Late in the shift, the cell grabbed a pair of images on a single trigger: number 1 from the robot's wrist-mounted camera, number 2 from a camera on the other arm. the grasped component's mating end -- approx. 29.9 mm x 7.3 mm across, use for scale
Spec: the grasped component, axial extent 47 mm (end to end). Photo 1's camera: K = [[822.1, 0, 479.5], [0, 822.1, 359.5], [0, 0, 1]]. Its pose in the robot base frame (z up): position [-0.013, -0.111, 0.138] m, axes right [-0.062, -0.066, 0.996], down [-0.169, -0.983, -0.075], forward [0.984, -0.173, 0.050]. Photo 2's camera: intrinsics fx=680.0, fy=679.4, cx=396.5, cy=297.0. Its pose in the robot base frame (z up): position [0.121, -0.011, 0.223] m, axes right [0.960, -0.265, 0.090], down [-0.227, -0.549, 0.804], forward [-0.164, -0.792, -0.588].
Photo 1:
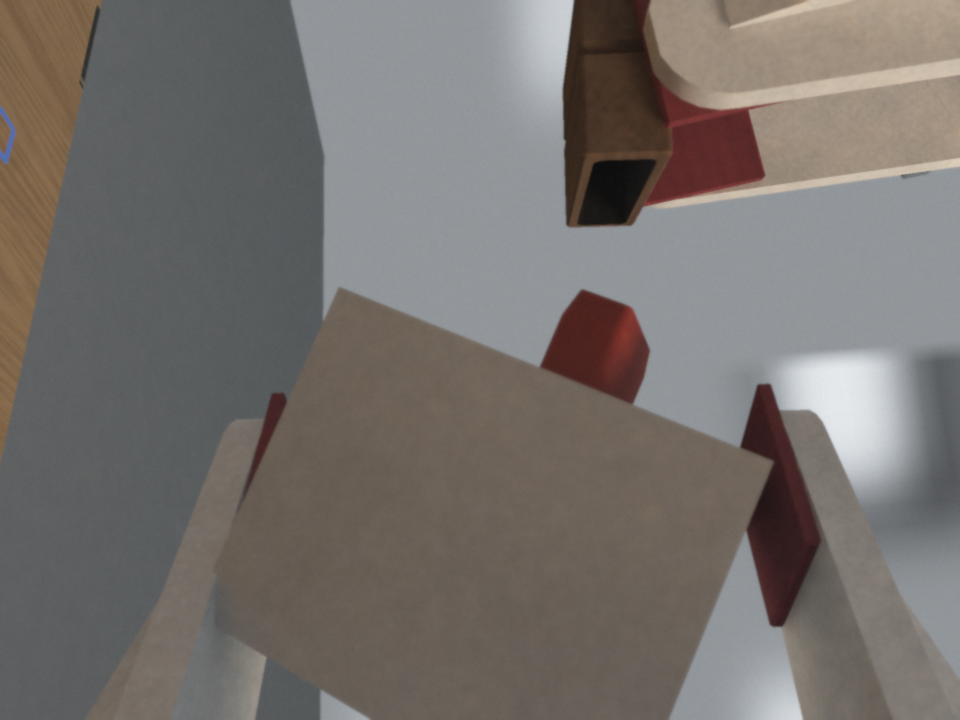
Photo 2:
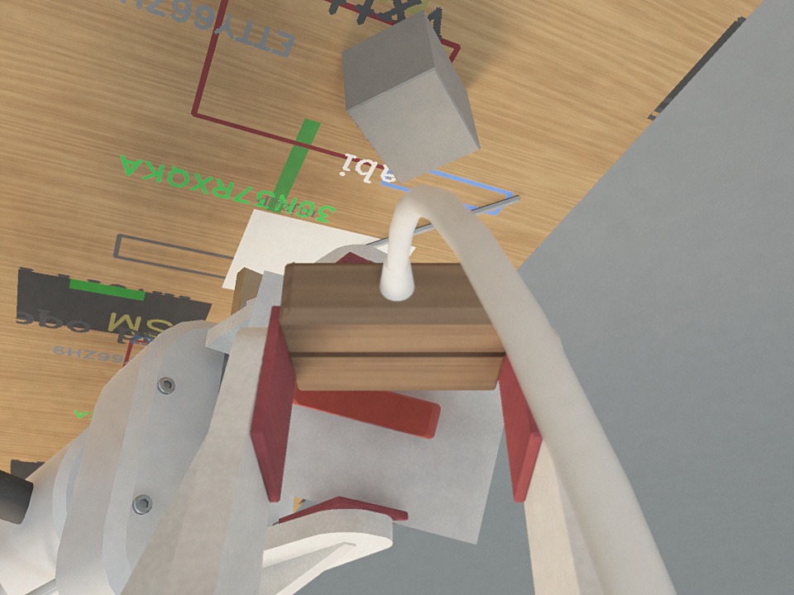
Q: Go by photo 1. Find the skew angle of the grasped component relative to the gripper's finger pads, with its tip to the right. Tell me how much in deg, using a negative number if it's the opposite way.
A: 24
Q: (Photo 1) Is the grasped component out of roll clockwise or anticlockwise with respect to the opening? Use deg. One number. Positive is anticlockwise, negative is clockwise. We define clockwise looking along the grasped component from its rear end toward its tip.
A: 14
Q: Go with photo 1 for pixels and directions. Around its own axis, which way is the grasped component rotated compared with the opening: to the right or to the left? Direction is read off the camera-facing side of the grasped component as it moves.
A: left
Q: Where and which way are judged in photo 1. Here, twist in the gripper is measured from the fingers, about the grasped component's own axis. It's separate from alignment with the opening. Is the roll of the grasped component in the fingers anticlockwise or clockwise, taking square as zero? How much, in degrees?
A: anticlockwise, 14 degrees
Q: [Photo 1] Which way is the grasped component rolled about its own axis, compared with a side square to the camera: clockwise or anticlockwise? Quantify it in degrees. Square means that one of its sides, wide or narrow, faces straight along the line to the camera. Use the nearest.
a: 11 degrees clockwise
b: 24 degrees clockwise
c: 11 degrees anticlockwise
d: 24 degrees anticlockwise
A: c
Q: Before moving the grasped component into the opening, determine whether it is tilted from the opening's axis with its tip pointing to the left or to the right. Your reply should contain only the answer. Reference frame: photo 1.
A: right
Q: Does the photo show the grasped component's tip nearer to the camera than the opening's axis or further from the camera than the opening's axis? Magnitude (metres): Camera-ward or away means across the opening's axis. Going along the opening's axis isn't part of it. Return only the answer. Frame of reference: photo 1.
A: nearer, 0.0064 m
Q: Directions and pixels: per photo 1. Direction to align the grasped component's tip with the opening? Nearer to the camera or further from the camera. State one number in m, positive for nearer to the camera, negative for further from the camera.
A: -0.0064
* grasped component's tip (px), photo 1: (619, 323)
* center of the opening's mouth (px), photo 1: (611, 196)
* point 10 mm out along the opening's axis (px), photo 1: (614, 268)
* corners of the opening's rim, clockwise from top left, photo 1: (593, 160), (658, 158), (625, 224), (576, 225)
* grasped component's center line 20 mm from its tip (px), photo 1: (557, 469)
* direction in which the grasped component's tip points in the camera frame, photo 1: [0.40, -0.92, 0.06]
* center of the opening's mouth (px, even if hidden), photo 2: (397, 363)
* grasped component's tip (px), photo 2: (364, 404)
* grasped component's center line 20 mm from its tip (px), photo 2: (369, 402)
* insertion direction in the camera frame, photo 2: [0.00, -0.54, -0.84]
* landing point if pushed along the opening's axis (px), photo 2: (360, 361)
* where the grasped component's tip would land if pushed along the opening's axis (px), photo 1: (614, 182)
